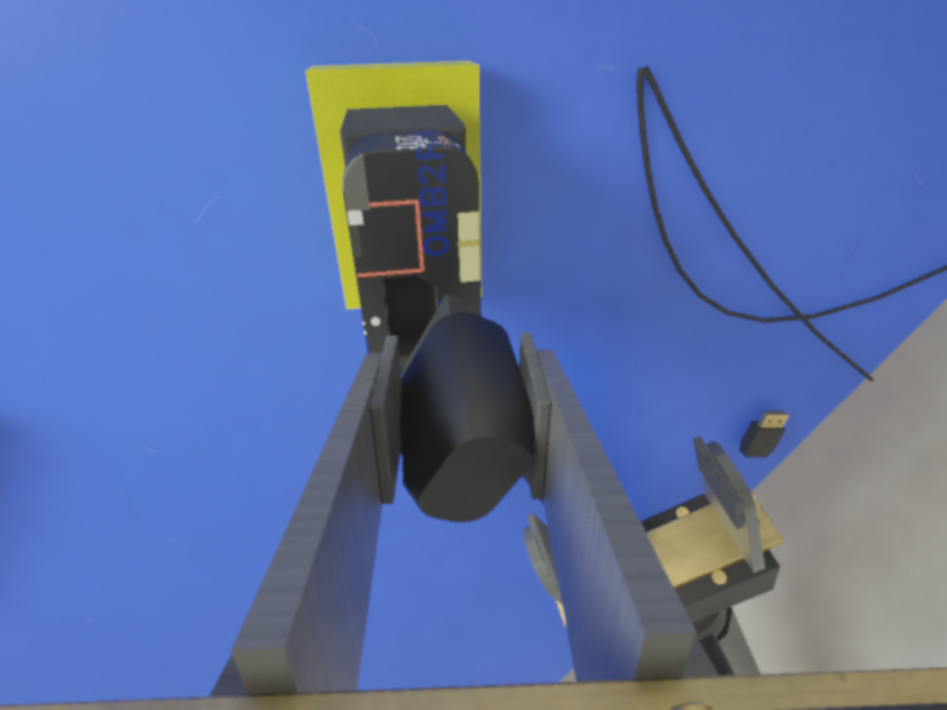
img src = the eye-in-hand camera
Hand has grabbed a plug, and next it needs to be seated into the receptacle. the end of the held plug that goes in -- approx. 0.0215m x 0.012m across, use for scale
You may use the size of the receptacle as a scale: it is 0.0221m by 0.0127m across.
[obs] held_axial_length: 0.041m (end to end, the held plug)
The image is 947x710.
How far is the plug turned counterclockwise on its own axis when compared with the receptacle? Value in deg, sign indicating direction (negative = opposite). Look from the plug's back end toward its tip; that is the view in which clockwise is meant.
-30
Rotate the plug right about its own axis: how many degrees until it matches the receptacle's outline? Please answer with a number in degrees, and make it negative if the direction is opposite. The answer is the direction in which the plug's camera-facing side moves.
-30
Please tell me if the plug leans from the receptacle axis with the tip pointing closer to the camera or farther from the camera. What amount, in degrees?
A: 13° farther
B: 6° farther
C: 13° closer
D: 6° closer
D
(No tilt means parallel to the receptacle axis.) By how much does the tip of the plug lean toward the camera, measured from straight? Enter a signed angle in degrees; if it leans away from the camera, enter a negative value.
6°
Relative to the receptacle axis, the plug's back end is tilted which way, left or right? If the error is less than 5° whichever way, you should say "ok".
ok
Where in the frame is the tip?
(448, 339)
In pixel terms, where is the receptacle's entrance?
(413, 317)
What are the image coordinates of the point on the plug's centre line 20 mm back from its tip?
(458, 398)
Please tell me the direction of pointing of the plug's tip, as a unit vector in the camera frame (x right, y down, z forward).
[-0.14, -0.61, 0.78]
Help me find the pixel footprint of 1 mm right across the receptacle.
4.1
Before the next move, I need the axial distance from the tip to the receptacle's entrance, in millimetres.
12.0
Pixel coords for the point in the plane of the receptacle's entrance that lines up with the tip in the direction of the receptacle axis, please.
(442, 314)
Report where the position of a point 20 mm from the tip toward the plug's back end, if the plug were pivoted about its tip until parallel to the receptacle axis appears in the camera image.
(460, 390)
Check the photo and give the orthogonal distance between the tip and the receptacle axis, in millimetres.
7.3
